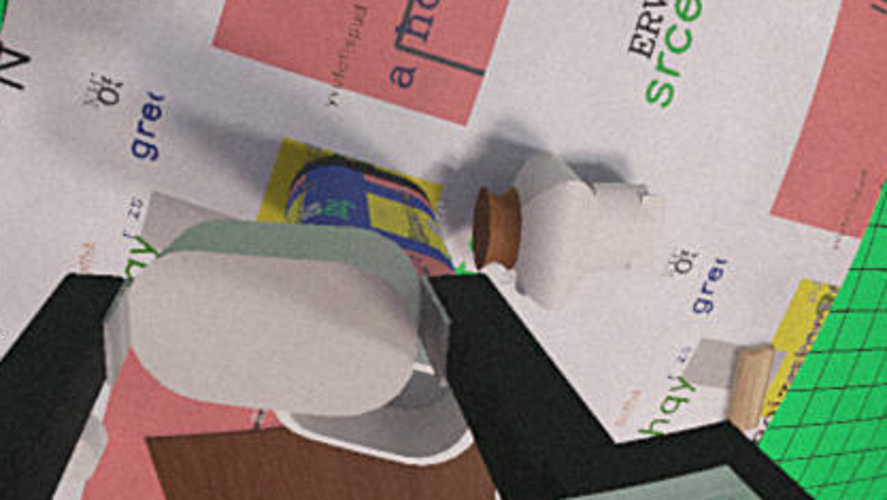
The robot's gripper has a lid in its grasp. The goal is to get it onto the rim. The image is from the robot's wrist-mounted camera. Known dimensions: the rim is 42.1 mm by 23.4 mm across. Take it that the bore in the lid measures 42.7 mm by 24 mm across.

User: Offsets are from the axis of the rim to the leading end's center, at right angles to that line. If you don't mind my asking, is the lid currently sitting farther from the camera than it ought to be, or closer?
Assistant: closer
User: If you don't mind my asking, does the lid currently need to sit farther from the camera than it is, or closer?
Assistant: farther
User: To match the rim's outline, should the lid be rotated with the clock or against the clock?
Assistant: with
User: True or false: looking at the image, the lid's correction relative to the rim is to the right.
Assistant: True
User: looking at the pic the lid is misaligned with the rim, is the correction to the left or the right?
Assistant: to the right
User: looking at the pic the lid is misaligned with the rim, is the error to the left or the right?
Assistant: to the left
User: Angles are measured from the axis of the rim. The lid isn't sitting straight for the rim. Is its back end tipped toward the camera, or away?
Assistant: Toward
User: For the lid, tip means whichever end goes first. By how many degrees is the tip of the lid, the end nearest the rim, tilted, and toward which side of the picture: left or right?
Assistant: 8° to the right
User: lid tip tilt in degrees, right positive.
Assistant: 8
